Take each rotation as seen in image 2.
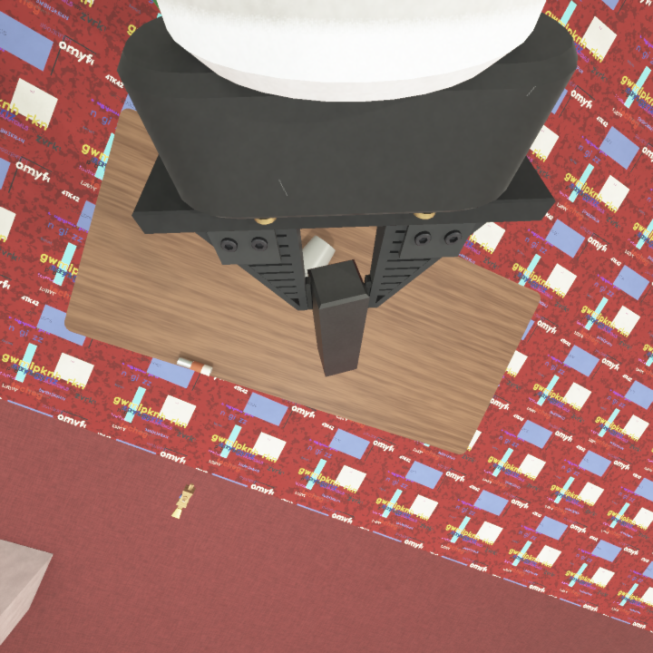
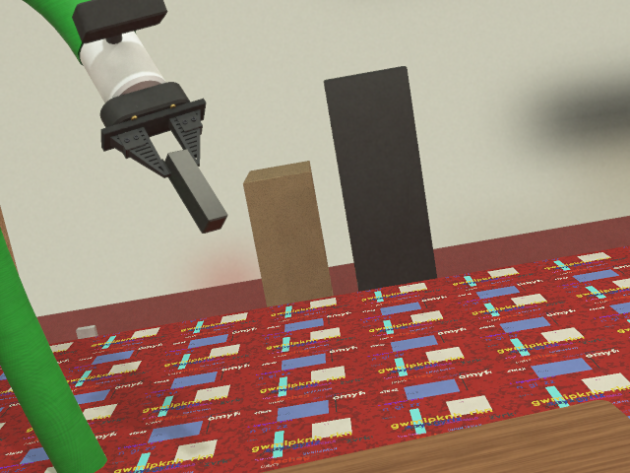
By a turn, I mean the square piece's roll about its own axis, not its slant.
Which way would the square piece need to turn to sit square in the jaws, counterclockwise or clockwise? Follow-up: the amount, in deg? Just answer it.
counterclockwise, 12.8°
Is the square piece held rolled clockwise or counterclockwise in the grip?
clockwise
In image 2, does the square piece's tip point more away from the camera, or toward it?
toward
